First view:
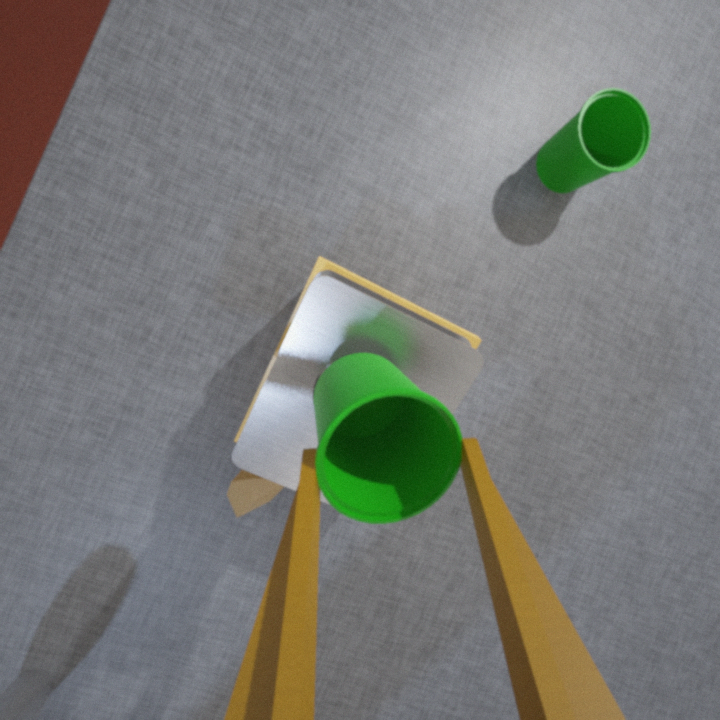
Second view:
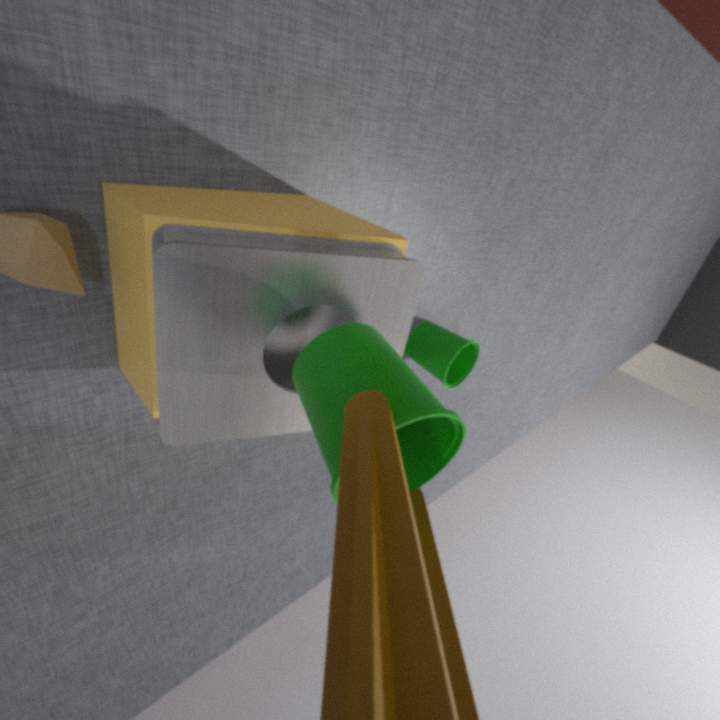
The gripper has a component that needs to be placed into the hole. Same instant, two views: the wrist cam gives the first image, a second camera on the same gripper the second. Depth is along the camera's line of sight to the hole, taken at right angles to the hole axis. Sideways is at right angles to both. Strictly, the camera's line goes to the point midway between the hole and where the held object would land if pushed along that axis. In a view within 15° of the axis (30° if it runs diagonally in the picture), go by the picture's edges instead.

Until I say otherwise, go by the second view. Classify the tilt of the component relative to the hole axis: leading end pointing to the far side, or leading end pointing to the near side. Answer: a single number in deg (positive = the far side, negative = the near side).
-10
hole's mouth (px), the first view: (359, 397)
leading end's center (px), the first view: (360, 397)
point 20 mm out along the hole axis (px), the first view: (360, 420)
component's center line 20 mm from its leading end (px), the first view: (372, 421)
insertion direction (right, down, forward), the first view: [-0.01, -0.33, 0.94]
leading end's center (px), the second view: (340, 363)
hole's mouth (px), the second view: (314, 352)
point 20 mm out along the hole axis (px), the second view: (333, 382)
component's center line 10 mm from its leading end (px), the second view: (352, 383)
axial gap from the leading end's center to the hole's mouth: 12.4 mm
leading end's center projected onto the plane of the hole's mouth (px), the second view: (328, 345)
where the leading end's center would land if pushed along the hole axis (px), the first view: (359, 384)
